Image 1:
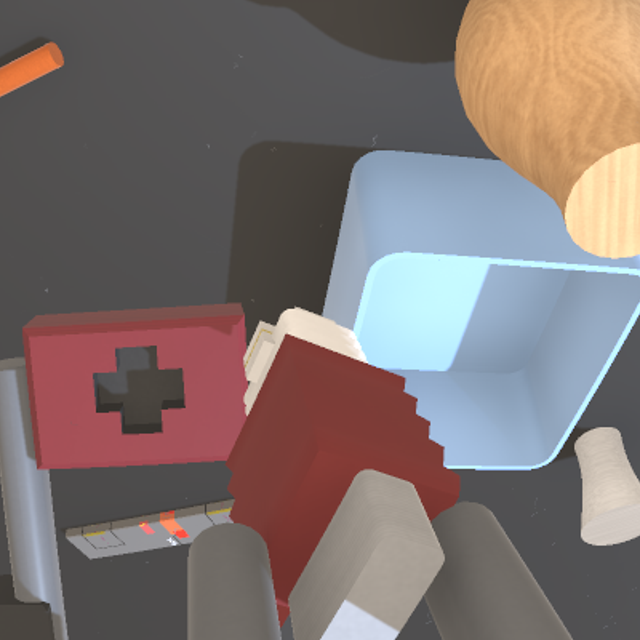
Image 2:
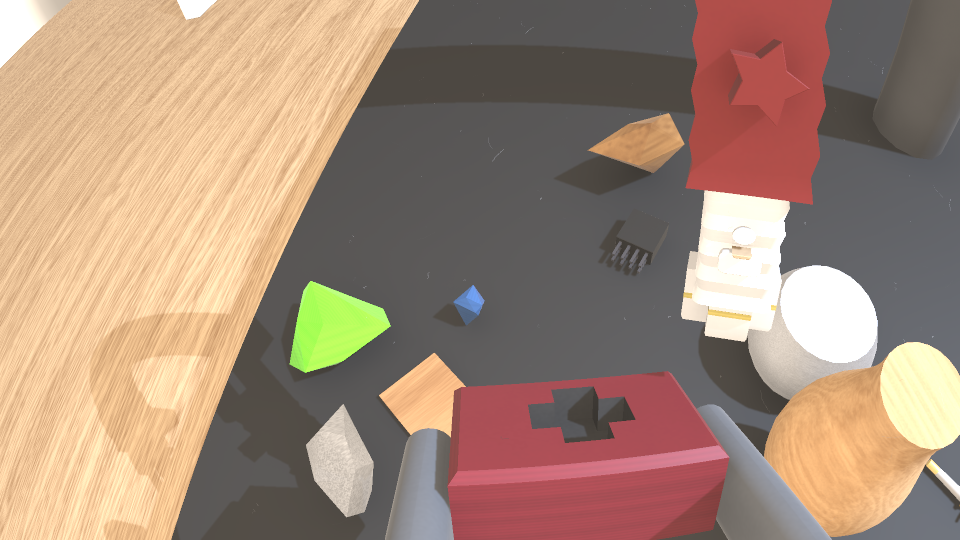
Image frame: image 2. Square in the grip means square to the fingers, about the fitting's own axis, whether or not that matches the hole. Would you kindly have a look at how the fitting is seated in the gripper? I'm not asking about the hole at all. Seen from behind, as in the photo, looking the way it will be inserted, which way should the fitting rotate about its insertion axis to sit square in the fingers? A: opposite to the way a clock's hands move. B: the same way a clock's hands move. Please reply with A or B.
A

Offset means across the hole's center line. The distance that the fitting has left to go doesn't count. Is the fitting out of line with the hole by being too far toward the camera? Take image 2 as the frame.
No

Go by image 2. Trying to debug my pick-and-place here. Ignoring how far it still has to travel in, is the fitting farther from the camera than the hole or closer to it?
Farther

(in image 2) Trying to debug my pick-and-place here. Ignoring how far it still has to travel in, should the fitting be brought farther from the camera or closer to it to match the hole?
Closer

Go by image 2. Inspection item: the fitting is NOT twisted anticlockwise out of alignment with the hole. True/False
True

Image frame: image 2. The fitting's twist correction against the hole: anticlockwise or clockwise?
The twist correction is anticlockwise.

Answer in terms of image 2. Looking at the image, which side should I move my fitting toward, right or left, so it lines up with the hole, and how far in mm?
Left, 23.0 mm

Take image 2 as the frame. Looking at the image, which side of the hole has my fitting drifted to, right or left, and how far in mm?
Right, 23.0 mm

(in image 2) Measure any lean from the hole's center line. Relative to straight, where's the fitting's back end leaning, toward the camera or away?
It's leaning toward the camera.

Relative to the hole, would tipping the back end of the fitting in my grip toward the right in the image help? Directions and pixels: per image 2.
No

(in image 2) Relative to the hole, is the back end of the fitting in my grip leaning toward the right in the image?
Yes

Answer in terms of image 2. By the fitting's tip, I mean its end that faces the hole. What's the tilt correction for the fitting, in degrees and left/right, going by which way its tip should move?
3° right
